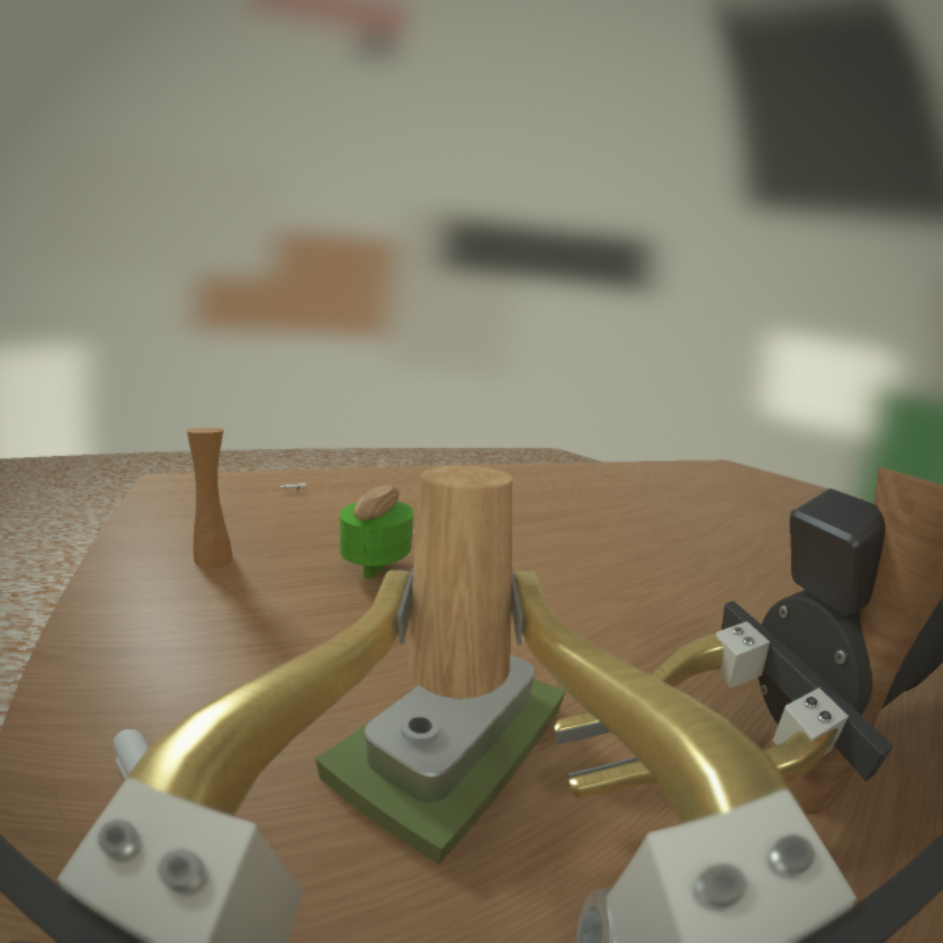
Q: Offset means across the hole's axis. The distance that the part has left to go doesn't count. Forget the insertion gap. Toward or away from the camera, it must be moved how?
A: Away from the camera
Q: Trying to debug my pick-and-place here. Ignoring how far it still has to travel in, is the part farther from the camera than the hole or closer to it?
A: Closer
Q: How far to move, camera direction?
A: 3.8 mm away from the camera.
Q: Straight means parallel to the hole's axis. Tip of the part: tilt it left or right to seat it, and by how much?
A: Left by 3.6°
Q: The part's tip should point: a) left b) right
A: a
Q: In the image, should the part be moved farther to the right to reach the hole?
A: No
